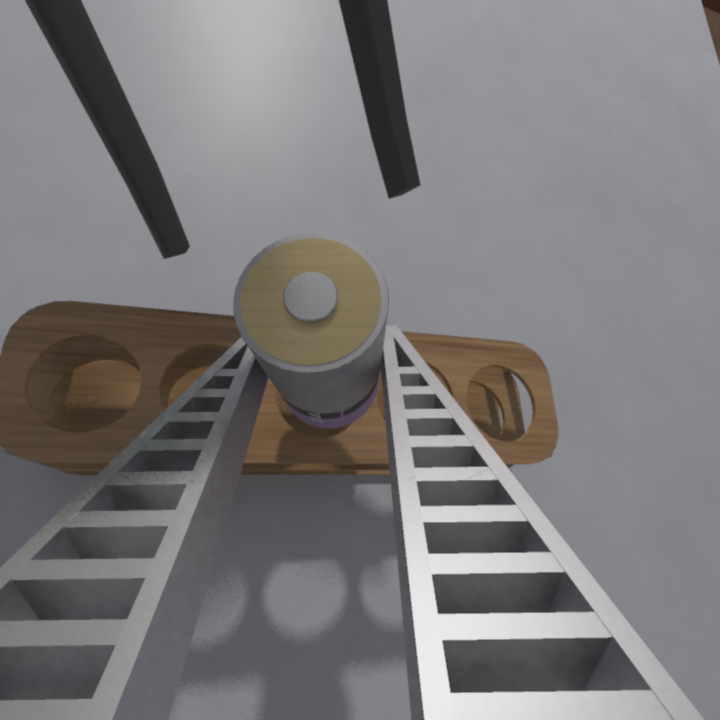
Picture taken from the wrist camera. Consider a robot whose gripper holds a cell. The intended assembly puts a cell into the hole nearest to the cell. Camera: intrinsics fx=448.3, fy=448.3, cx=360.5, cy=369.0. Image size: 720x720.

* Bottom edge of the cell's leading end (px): (328, 428)
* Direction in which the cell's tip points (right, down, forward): [0.00, 0.31, 0.95]
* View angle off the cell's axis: 17°
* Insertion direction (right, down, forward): [-0.28, 0.31, 0.91]

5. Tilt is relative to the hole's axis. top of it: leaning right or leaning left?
left

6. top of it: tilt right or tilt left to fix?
right
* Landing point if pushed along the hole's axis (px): (320, 393)
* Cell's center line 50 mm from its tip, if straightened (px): (375, 320)

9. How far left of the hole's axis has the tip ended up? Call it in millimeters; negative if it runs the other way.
0.0
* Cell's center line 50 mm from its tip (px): (316, 320)
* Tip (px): (329, 380)
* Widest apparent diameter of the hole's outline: 89 px
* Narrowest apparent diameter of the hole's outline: 84 px
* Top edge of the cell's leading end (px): (330, 335)
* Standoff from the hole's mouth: 17.2 mm
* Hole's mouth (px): (320, 393)
